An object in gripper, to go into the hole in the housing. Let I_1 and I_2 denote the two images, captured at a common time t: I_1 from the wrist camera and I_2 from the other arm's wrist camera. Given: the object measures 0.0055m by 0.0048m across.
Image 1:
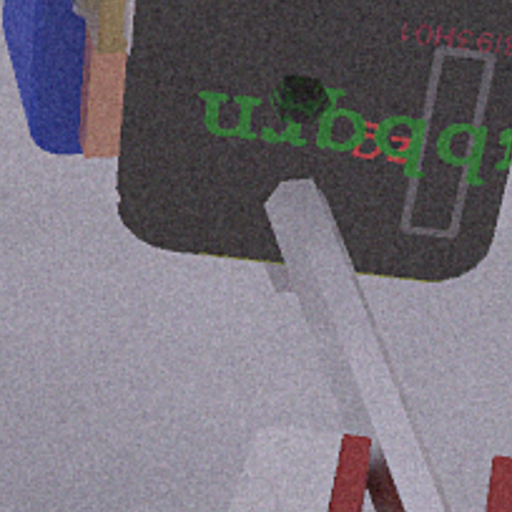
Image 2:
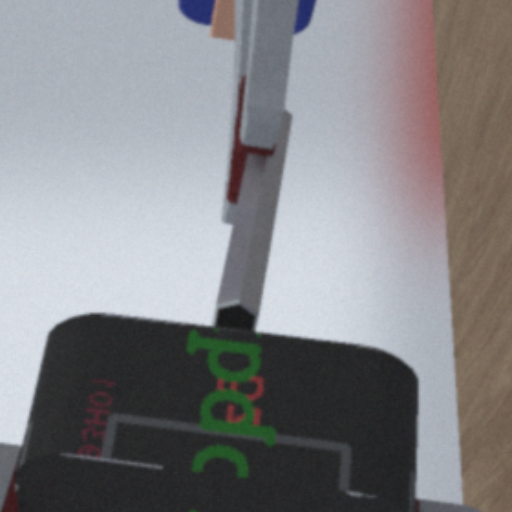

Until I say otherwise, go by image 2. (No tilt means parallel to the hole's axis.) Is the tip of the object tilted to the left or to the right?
The tip is tilted to the left.
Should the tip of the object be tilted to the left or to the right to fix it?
The tip should be tilted to the right.
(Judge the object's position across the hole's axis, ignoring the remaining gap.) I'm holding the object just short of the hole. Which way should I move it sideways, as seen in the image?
Left.
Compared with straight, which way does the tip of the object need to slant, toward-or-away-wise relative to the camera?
Away from the camera
